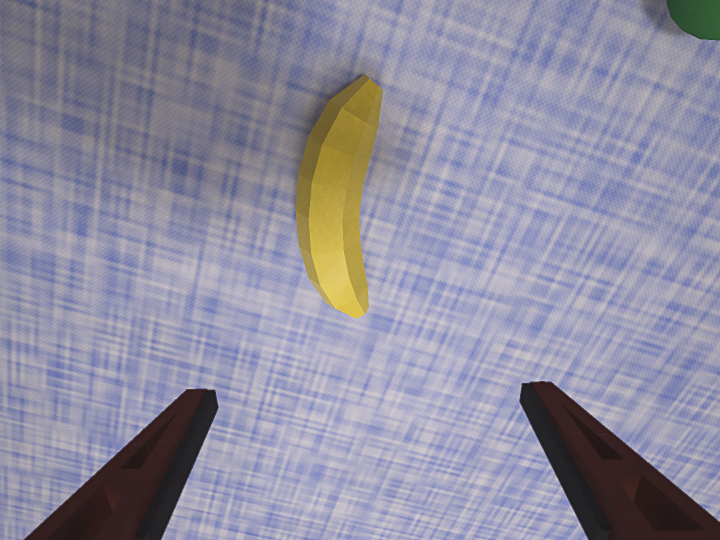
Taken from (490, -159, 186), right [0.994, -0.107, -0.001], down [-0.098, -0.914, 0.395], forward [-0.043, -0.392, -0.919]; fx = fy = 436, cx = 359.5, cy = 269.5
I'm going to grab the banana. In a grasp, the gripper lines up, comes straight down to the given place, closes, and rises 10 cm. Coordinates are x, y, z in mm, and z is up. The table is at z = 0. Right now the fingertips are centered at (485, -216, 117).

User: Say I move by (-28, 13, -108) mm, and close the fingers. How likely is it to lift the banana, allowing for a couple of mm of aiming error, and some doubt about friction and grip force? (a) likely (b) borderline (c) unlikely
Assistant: a

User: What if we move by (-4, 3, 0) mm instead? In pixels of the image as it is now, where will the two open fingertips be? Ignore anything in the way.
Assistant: (196, 388) and (501, 381)

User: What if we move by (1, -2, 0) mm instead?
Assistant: (225, 407) and (524, 400)

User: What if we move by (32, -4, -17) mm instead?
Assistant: (375, 353) and (632, 348)

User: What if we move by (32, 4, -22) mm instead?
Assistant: (372, 311) and (625, 305)

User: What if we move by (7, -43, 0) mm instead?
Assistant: (291, 539) and (545, 535)

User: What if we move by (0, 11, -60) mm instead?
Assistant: (266, 243) and (456, 238)
